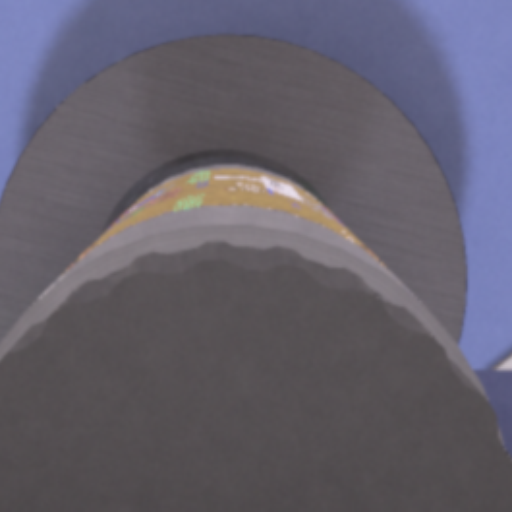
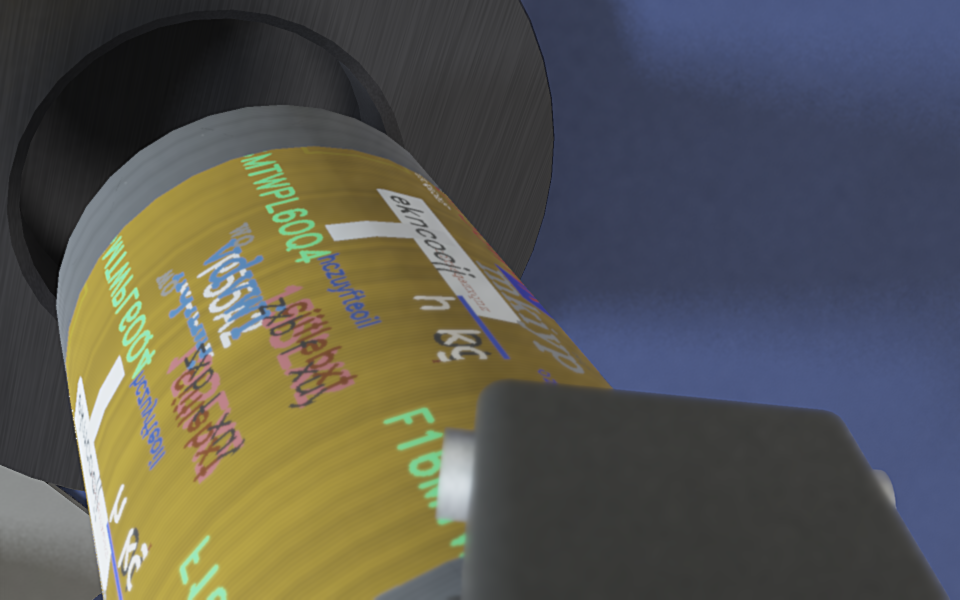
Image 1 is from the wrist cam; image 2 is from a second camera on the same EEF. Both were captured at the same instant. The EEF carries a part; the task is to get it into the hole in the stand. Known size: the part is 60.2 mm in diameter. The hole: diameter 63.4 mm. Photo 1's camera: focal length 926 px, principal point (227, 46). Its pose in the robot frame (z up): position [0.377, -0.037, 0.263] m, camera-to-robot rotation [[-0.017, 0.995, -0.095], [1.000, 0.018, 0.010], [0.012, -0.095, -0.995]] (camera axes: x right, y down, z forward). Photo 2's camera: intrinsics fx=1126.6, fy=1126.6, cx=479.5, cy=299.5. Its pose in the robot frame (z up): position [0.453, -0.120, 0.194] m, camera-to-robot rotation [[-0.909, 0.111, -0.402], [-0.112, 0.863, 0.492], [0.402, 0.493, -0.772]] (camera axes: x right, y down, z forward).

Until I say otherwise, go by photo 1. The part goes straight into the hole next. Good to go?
Yes. It's lined up and straight, so guide it straight in.
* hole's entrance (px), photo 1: (222, 281)
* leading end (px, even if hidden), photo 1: (227, 297)
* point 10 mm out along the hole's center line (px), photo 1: (222, 288)
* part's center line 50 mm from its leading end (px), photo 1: (227, 355)
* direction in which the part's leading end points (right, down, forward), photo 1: [0.00, 0.07, 1.00]
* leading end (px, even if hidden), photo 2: (266, 288)
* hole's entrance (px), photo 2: (221, 205)
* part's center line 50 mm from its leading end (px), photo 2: (364, 493)
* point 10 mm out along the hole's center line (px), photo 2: (234, 231)
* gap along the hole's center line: 27.4 mm
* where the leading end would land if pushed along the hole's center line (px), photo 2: (225, 211)
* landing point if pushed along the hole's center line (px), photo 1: (226, 279)

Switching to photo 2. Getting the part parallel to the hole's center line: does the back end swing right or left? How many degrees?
right, 1°
